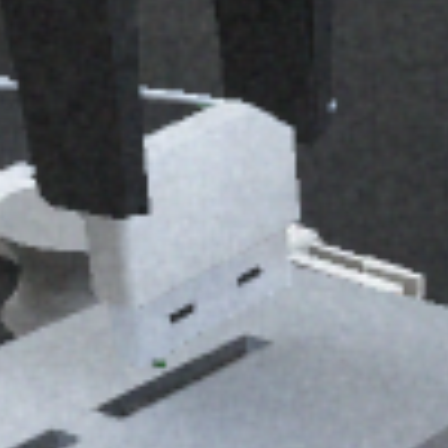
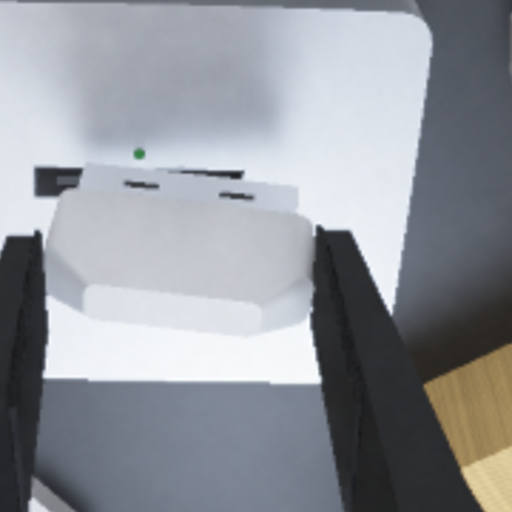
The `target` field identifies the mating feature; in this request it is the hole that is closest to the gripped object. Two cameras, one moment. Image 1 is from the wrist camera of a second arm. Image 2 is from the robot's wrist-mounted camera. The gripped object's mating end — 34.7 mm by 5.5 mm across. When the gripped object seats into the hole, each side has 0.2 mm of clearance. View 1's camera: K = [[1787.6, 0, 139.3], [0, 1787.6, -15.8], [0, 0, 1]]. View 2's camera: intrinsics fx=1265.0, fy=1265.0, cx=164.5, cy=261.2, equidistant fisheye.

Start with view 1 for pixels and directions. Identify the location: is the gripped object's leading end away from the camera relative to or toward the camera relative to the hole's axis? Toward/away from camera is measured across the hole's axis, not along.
away
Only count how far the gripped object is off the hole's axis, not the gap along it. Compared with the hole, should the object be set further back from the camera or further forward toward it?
Further forward
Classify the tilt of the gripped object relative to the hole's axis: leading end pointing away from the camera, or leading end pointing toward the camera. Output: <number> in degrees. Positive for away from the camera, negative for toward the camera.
6
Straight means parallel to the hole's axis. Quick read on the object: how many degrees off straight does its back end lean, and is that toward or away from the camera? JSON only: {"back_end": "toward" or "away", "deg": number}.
{"back_end": "toward", "deg": 6}
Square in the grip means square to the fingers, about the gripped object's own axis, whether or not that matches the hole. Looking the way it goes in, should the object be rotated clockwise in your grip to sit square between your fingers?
No
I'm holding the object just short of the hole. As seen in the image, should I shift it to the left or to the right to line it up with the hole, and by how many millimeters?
To the left, 3.8 mm
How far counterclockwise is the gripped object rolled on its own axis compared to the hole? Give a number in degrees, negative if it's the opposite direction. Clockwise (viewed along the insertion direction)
-3
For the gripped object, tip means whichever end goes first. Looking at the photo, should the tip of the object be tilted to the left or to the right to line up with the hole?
To the left.
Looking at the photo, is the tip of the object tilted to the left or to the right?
To the right.
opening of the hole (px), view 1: (186, 374)
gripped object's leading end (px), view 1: (207, 319)
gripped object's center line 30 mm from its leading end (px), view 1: (188, 146)
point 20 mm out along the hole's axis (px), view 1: (179, 253)
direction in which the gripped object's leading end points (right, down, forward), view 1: [0.11, 0.95, 0.30]
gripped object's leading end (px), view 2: (190, 187)
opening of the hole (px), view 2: (138, 183)
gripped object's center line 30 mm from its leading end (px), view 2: (173, 299)
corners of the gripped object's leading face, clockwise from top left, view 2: (85, 161), (298, 185), (293, 213), (84, 189)
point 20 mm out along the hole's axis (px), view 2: (137, 249)
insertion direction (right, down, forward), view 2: [-0.01, -0.56, 0.83]
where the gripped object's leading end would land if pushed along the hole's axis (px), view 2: (189, 170)
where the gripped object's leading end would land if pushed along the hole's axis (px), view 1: (208, 352)
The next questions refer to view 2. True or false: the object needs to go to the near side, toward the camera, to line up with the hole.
False
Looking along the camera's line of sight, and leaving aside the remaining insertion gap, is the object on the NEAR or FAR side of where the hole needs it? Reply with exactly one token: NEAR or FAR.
NEAR
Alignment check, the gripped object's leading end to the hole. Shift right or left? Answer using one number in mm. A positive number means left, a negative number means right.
8.5
